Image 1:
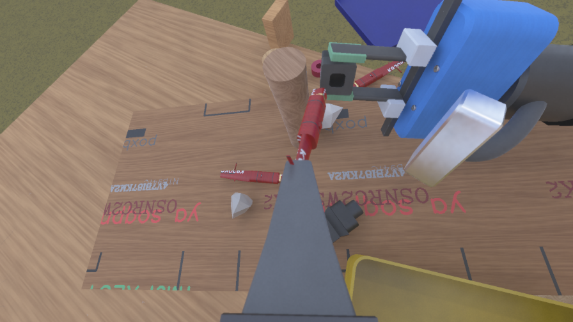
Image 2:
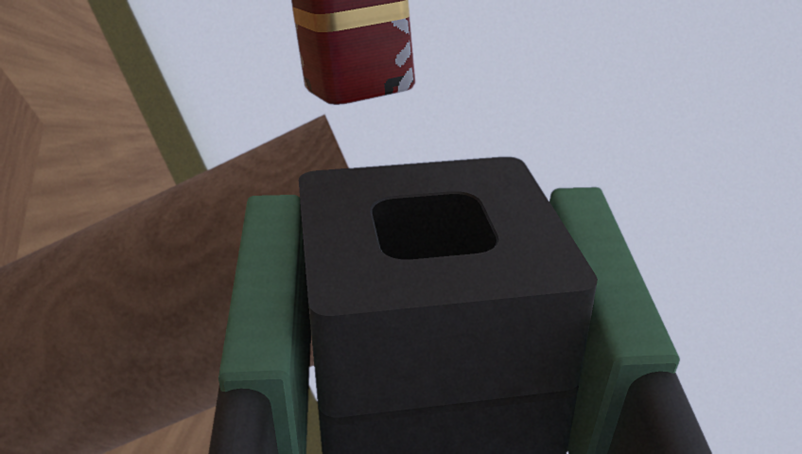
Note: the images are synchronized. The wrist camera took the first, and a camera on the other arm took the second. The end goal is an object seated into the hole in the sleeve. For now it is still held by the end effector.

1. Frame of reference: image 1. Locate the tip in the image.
(320, 93)
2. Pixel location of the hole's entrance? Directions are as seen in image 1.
(337, 80)
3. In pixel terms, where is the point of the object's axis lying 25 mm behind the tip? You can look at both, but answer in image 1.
(314, 115)
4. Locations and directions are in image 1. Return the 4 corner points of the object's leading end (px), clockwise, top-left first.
(312, 89), (324, 87), (327, 97), (315, 99)
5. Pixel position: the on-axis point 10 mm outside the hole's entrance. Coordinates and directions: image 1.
(337, 87)
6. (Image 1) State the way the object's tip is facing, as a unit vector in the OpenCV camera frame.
[0.24, -0.79, 0.56]
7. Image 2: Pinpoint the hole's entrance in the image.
(432, 223)
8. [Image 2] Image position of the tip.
(359, 88)
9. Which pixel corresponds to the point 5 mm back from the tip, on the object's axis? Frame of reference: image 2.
(353, 40)
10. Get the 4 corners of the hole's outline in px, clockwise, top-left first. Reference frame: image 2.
(369, 198), (474, 190), (502, 249), (383, 260)
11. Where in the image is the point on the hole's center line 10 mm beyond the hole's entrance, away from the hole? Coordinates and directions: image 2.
(434, 131)
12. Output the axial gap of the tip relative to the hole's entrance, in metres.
0.0095
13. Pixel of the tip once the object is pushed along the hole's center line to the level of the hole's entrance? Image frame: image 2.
(362, 167)
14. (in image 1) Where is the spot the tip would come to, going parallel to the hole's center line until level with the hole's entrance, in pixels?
(320, 86)
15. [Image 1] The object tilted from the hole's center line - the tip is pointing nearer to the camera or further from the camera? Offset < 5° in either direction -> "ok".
ok
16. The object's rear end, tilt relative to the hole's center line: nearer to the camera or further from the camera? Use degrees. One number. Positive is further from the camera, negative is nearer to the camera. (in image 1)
3
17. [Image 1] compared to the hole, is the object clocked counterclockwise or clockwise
counterclockwise
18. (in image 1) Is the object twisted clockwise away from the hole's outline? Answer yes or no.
No
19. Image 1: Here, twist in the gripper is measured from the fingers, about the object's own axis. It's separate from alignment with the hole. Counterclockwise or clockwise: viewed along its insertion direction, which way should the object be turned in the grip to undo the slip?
It should be turned clockwise in the grip.
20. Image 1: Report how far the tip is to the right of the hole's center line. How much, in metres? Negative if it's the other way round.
-0.0132
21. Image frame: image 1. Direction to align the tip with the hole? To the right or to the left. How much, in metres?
0.0132 m right
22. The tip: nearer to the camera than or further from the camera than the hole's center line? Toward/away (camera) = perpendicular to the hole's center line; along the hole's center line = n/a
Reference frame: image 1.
Further
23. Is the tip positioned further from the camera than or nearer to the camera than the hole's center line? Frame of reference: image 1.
Further
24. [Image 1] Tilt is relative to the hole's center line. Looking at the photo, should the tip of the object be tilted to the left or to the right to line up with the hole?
To the left.
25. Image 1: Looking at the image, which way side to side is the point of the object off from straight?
Right
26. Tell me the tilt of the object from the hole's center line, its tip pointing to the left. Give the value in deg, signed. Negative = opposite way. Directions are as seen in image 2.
-5
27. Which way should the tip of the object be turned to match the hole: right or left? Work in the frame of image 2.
Left
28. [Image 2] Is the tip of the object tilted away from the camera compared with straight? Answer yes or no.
no
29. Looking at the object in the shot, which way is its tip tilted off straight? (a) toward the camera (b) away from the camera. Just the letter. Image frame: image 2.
a
